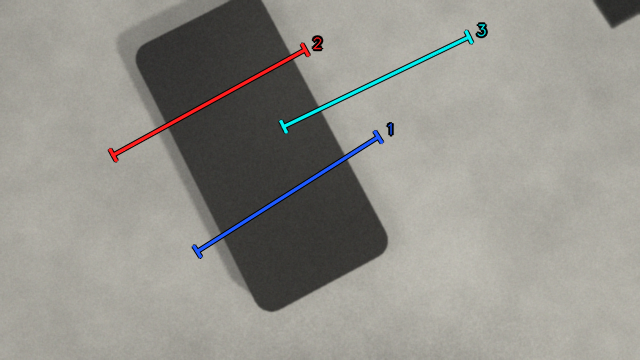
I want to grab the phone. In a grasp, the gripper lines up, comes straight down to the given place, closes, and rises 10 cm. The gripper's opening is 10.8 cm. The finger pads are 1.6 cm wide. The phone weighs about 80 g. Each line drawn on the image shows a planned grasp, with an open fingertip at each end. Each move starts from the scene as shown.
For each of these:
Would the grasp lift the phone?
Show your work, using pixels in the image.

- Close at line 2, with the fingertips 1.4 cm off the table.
Open fingertips: (113, 155) and (305, 49)
Way in: clear.
Between the pads: nothing. They close 0.5 cm short of it.
Answer: No.

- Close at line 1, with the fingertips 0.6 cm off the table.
Open fingertips: (197, 251) and (378, 137)
Way in: clear.
The fingers overlap it by 0.3 cm from their tips.
Width at the pads: 7.3 cm
Once gripped, the pads press on it head-on.
Weight: about 80 g
Center of mass: (260, 148), 2.8 cm horizontally from the middle of where it's gripped
The pads can hold that.
Answer: Yes.
